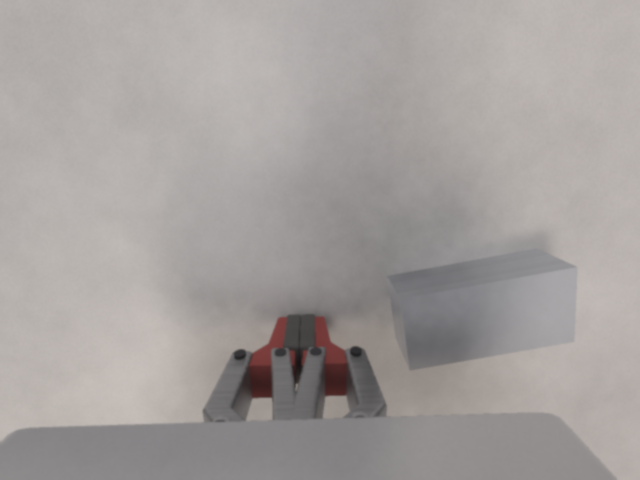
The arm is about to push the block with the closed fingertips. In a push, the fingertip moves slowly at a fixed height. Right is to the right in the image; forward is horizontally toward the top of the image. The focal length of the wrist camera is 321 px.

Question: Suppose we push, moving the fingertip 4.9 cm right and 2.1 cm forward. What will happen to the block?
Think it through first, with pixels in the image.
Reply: The push goes from (301, 330) to (408, 288).
In the image, it goes mostly right.
The center of mass is at (475, 307). Projected to the push's height, it's at (467, 299).
The push's line passes above the center of mass.
Pushing right, above the center of mass, turns it clockwise.
Answer: It slides, and turns clockwise by about 15° (seen from above).

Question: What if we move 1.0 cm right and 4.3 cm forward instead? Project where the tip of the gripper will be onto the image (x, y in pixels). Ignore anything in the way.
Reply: (323, 243)

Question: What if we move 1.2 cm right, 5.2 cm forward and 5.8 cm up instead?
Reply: (338, 275)

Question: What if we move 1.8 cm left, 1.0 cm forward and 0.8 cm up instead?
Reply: (260, 320)
